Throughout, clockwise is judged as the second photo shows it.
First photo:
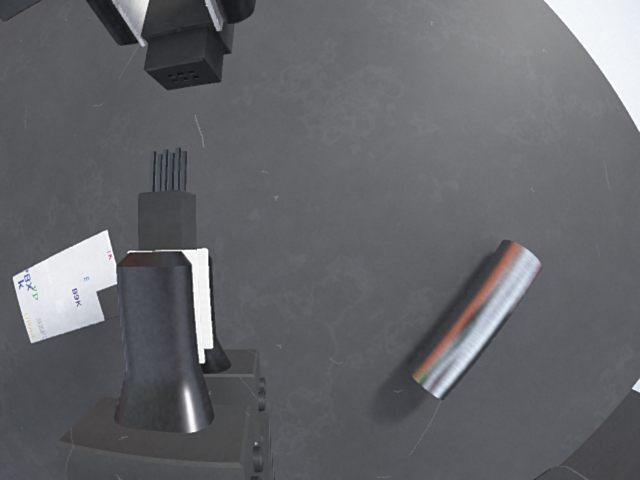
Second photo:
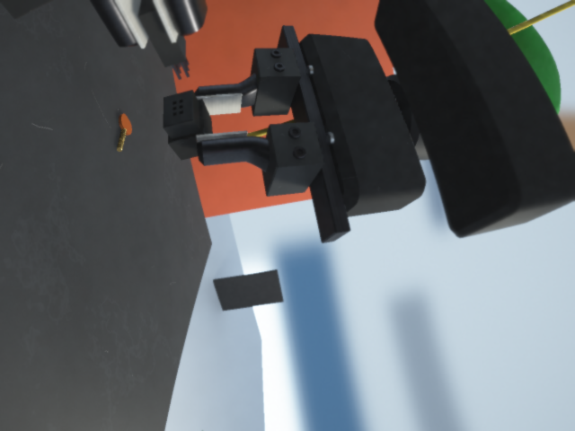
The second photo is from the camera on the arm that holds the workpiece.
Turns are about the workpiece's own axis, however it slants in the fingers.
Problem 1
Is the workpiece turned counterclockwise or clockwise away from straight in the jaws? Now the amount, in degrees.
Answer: 10.6° counterclockwise
